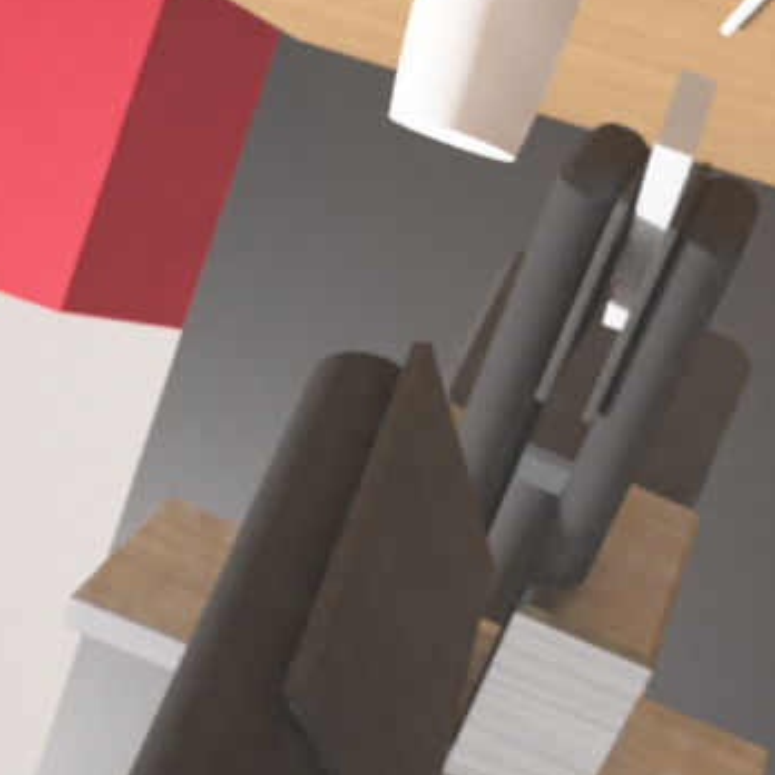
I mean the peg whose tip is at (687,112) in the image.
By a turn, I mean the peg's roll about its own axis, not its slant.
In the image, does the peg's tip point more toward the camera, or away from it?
Toward
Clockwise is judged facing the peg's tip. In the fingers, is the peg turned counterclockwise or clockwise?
Counterclockwise
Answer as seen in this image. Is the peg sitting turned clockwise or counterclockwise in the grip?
Counterclockwise
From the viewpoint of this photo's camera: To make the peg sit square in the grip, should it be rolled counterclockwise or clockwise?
Clockwise
